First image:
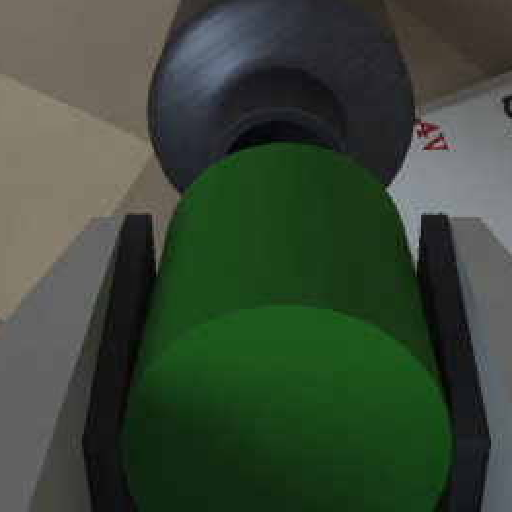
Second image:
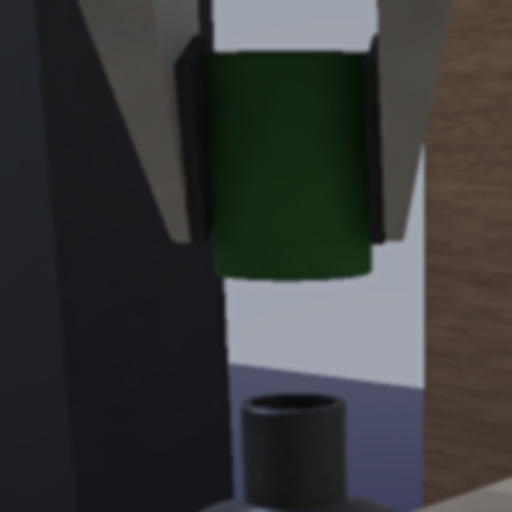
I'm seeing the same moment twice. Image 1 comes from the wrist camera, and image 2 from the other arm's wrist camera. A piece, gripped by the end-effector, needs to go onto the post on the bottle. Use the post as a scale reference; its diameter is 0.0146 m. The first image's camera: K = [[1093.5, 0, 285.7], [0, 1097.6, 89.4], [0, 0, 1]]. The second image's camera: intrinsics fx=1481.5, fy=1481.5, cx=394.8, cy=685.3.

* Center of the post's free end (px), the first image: [280, 175]
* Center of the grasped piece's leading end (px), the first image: [286, 254]
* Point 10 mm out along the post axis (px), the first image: [279, 218]
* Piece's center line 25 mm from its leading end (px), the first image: [286, 432]
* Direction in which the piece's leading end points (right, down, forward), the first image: [0.00, -0.32, 0.95]
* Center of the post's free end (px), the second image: [293, 401]
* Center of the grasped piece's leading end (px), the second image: [294, 273]
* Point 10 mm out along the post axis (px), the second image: [291, 327]
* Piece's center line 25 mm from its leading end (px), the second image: [288, 69]
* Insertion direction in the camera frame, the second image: [0.00, 0.93, 0.37]
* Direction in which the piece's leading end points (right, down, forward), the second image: [0.00, 0.93, 0.37]
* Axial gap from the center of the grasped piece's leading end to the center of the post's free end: 17.1 mm
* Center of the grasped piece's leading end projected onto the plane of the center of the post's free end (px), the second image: [297, 401]
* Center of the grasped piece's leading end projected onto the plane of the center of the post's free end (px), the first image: [286, 176]
